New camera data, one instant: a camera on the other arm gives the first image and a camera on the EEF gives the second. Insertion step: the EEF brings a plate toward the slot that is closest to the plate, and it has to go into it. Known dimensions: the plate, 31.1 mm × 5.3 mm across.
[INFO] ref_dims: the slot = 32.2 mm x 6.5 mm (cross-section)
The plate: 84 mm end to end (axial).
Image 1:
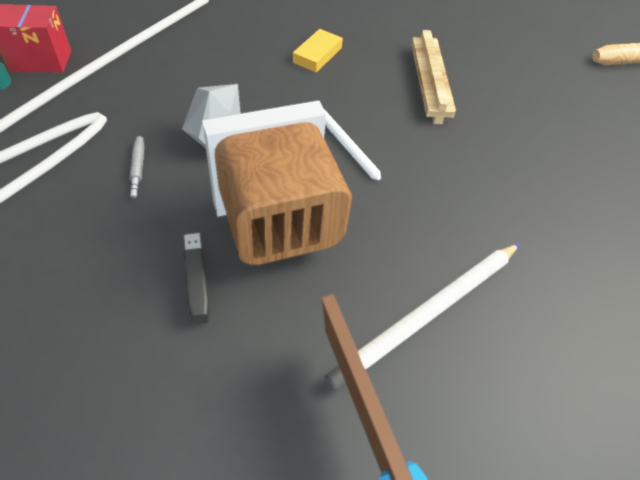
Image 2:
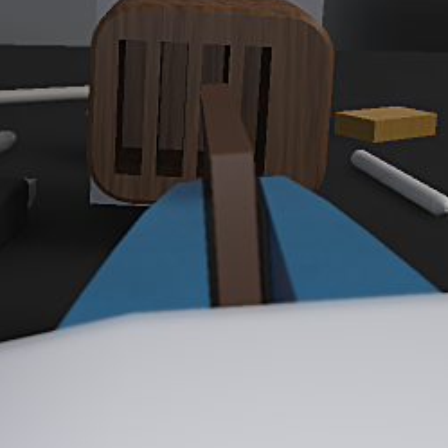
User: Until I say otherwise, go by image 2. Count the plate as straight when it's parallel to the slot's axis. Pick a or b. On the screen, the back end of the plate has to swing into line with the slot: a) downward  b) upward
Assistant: a
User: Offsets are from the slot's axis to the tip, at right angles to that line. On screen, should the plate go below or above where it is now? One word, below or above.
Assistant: above
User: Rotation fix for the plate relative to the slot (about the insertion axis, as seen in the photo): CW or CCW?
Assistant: CW
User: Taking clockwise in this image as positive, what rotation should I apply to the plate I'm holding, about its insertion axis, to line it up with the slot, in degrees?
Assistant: +7°
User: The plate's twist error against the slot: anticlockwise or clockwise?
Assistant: The twist error is anticlockwise.
